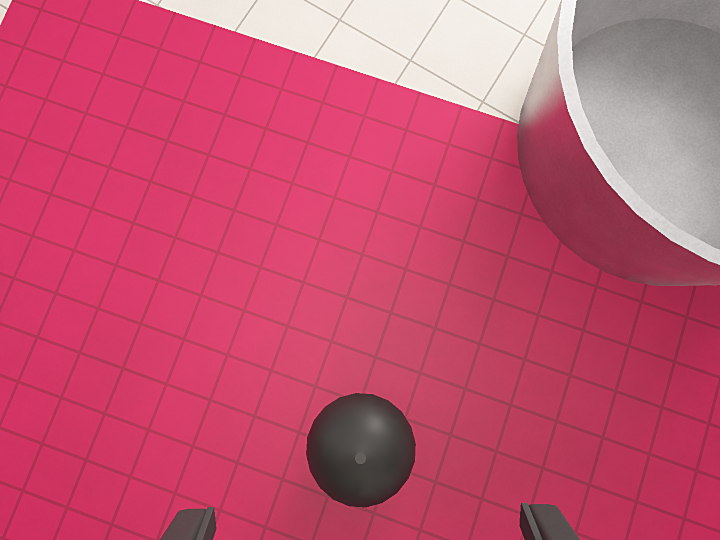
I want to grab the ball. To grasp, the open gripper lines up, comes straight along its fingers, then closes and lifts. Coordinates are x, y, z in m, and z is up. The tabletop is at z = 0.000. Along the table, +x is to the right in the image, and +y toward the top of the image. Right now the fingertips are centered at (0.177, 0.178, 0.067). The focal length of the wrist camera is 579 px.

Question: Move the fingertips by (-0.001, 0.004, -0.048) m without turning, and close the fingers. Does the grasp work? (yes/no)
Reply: yes

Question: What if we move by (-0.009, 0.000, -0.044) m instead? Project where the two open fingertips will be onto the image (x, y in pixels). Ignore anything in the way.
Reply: (224, 474) and (450, 471)

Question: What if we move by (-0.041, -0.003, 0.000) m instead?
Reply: (24, 531) and (328, 527)
